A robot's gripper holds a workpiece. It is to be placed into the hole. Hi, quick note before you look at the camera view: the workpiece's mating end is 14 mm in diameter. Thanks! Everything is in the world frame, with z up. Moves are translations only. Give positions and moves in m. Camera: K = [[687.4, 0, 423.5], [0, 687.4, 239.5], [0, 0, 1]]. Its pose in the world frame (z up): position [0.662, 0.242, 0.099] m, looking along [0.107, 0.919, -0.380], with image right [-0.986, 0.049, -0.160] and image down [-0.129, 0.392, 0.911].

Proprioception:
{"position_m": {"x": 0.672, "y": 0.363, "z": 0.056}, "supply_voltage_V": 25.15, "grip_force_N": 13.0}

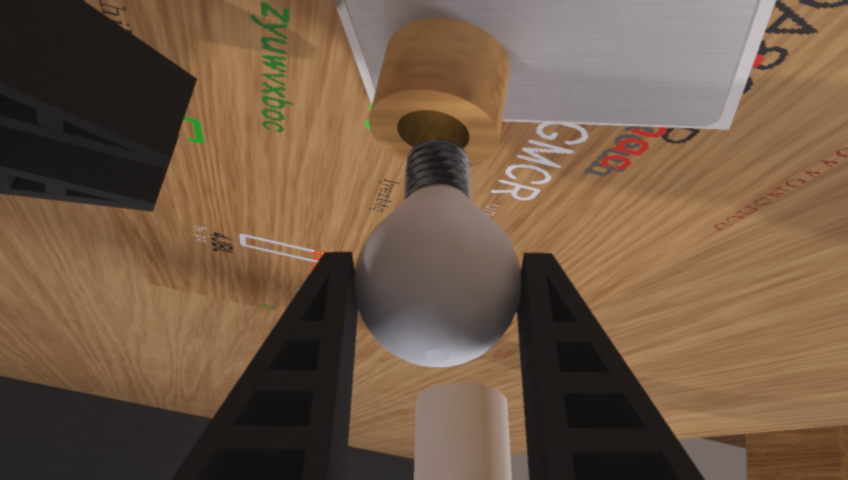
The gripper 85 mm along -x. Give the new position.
{"x": 0.587, "y": 0.363, "z": 0.056}
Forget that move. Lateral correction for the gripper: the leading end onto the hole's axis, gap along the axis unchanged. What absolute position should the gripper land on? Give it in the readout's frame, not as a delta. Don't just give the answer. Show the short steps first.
Now at {"x": 0.672, "y": 0.363, "z": 0.056}
Move by {"x": 0.001, "y": -0.007, "z": -0.001}
x: 0.672 + 0.001 = 0.673
y: 0.363 - 0.007 = 0.356
z: 0.056 - 0.001 = 0.055
=> {"x": 0.673, "y": 0.356, "z": 0.055}
